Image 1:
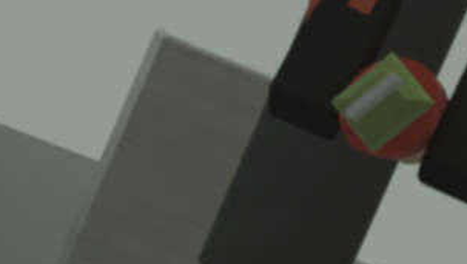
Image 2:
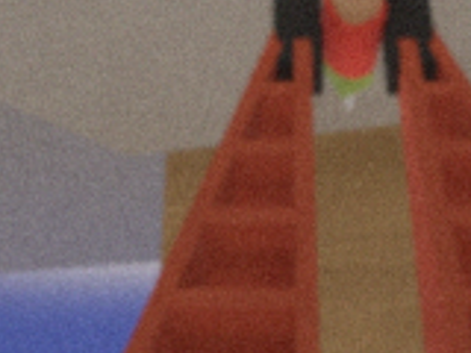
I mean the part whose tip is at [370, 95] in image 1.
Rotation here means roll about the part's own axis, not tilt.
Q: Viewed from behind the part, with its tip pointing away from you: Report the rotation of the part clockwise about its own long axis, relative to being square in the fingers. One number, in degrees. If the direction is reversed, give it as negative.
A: -27
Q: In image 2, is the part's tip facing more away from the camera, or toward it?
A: Away
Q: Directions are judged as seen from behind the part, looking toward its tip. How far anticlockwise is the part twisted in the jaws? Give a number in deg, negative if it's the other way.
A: 27
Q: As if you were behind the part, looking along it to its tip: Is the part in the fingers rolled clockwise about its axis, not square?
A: No
